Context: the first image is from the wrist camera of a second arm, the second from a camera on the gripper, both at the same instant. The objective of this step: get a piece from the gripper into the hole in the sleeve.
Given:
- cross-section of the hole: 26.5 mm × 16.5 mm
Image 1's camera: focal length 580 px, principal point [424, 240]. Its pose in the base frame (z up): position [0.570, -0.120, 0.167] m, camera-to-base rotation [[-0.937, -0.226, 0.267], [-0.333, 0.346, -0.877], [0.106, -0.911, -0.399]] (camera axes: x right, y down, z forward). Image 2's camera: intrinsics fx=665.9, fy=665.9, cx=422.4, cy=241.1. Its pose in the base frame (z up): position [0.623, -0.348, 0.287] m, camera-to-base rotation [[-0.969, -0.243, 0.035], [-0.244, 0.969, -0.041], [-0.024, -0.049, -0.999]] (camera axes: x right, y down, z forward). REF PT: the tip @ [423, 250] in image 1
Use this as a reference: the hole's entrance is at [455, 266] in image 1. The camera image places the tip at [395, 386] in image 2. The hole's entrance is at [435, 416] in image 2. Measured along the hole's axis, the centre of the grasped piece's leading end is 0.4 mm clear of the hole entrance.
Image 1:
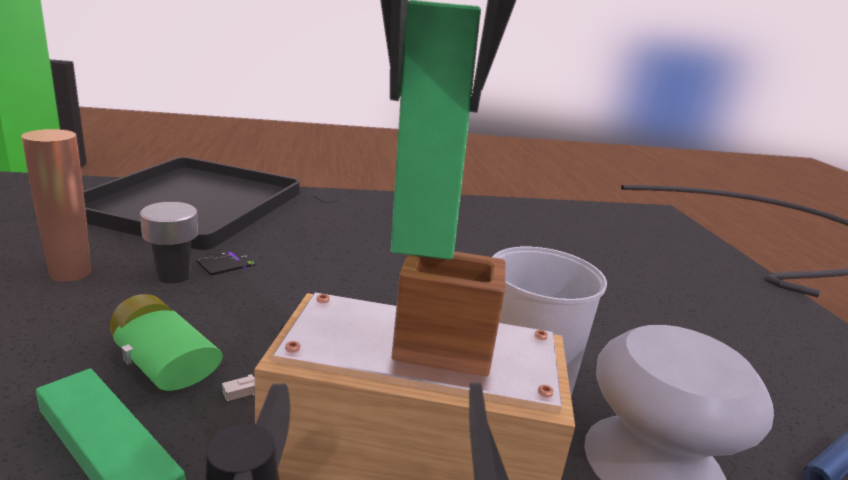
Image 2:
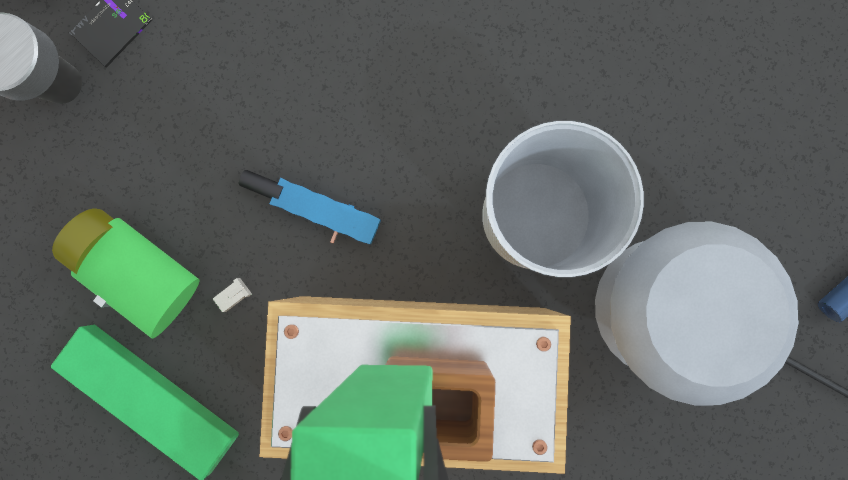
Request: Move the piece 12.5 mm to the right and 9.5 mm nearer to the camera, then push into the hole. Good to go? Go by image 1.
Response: No. Turn the piece 2° clockwise, as seen from its tail end. Then make that move, and guide it straight in.
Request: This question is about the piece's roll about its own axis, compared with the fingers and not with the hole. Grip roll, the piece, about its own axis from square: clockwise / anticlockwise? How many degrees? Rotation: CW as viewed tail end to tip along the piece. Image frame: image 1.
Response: Clockwise, 1°
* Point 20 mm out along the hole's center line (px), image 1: [462, 215]
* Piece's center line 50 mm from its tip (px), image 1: [434, 117]
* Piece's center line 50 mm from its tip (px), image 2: [376, 421]
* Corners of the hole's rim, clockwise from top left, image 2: [394, 387], [479, 391], [476, 444], [392, 440]
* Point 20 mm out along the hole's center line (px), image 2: [435, 431]
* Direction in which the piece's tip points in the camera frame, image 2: [0.05, 0.05, 1.00]
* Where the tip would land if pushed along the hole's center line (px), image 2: [395, 385]
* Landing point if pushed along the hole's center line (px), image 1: [423, 251]
